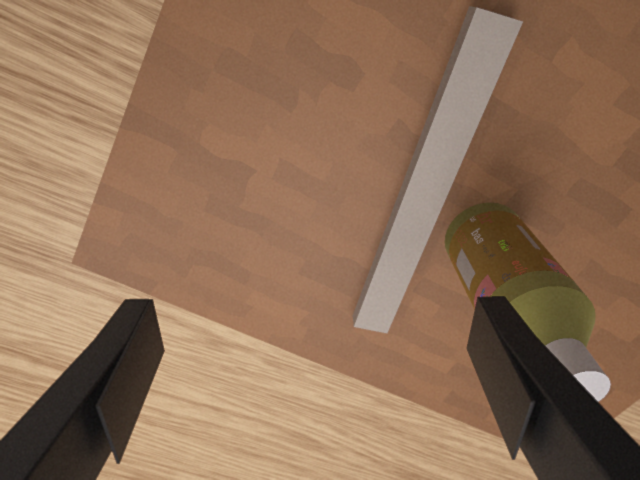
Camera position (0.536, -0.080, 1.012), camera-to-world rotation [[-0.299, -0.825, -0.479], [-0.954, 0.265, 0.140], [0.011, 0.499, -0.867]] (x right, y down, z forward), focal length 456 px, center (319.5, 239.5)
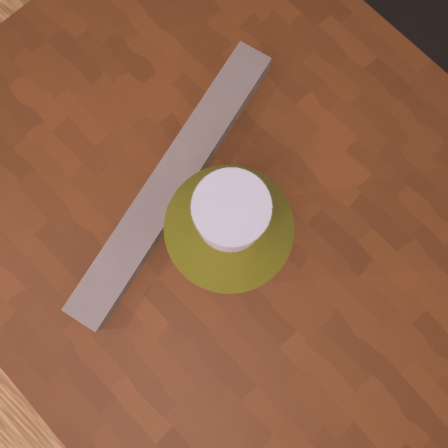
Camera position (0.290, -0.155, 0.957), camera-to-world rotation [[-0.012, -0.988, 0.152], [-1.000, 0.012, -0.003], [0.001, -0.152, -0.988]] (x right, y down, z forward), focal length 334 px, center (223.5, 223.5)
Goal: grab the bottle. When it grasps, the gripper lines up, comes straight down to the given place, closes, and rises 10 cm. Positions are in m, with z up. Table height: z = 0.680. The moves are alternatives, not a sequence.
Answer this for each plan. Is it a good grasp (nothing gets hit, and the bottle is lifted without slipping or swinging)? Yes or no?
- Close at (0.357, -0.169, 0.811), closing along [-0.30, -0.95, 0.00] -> No
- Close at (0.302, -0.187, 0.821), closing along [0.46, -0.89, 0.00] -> No
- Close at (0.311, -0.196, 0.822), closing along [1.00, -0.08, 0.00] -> No
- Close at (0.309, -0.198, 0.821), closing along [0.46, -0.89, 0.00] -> No
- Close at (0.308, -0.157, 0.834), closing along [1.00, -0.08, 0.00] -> Yes
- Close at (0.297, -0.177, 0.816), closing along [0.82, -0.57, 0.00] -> No
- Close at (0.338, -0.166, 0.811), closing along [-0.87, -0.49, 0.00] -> No
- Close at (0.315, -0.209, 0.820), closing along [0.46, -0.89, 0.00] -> No
